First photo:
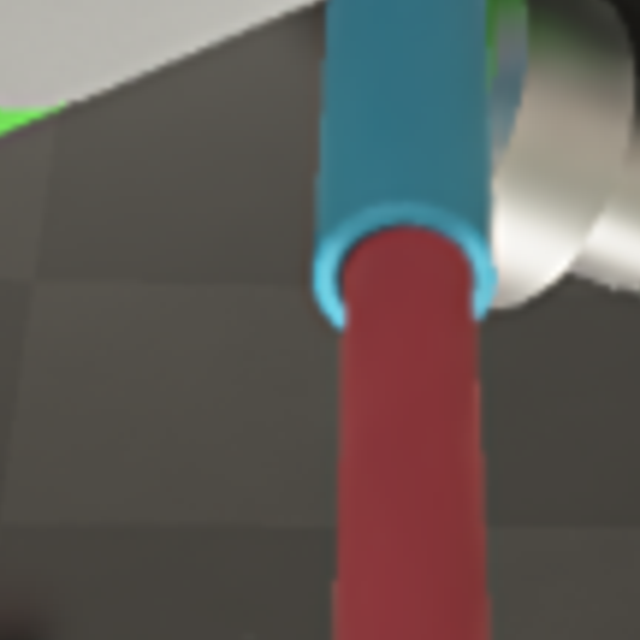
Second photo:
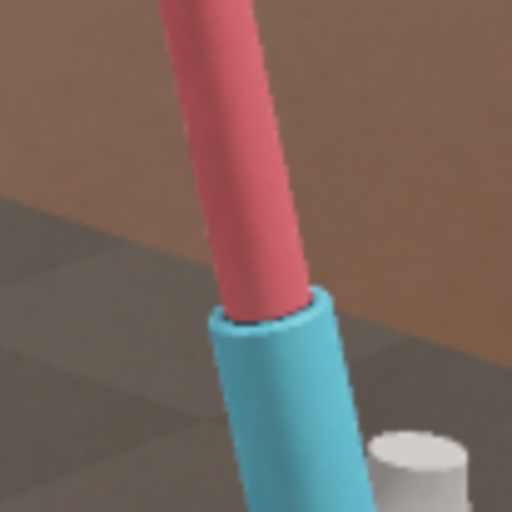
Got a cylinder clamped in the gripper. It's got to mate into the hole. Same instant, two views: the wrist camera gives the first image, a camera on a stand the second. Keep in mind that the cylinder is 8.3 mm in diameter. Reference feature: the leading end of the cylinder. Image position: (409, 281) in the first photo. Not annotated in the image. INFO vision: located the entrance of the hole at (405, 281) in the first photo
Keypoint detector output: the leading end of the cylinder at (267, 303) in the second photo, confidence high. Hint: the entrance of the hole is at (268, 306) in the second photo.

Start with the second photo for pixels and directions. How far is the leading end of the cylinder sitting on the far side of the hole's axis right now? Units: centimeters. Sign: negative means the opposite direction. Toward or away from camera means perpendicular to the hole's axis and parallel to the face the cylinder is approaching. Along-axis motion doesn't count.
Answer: 0.03
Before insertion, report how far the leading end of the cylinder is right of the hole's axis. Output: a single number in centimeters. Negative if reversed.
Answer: 0.00
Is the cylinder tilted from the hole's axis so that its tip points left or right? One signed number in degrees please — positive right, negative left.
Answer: -0.2
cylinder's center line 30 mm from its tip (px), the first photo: (411, 613)
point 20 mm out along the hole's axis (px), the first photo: (403, 490)
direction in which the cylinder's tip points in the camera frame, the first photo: [-0.01, -0.58, 0.81]
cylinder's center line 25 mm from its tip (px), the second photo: (214, 50)
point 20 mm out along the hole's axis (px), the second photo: (225, 105)
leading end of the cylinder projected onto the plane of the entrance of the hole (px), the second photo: (268, 305)
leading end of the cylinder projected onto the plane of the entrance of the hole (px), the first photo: (409, 279)
